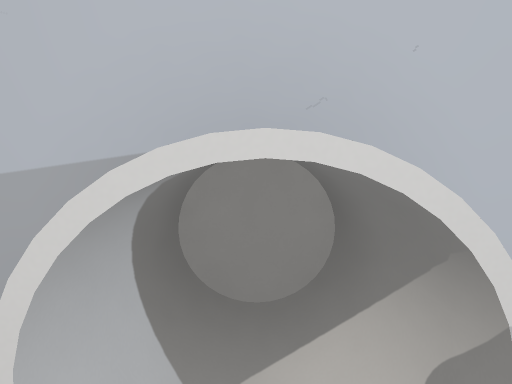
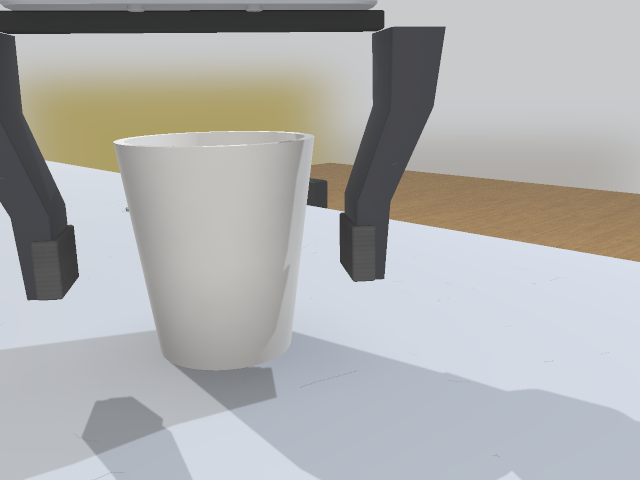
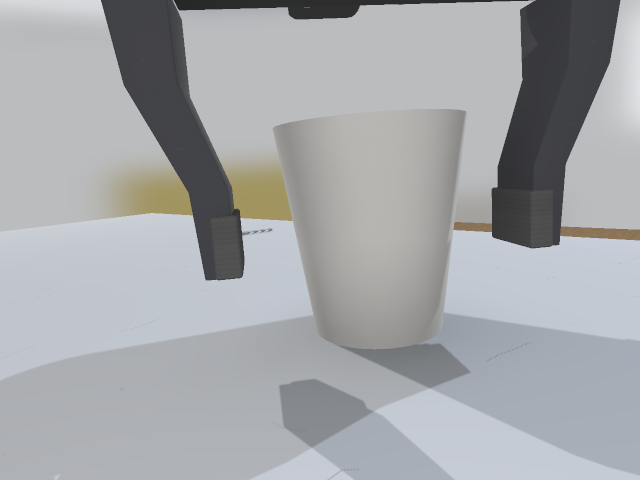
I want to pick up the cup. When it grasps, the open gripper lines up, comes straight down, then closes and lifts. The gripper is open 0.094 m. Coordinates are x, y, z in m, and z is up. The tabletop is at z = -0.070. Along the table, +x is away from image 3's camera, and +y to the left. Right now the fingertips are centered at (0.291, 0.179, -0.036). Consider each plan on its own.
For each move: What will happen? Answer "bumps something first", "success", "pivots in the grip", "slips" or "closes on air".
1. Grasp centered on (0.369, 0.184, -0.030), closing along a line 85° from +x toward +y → closes on air
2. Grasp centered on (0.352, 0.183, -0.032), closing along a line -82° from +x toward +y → slips
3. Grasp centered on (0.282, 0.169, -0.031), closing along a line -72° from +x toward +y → slips
